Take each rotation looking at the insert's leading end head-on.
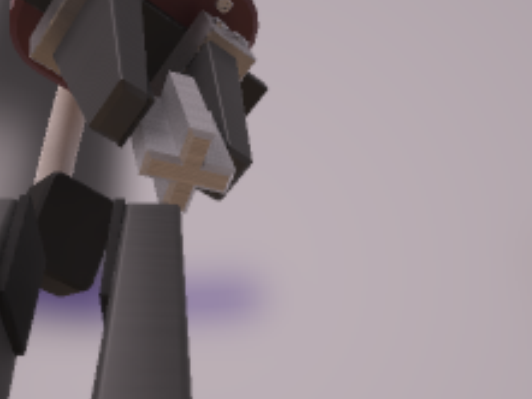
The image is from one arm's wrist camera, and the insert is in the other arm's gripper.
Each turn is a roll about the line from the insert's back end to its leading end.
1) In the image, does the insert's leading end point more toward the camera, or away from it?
Toward
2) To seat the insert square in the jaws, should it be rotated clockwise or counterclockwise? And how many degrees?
17.6° clockwise
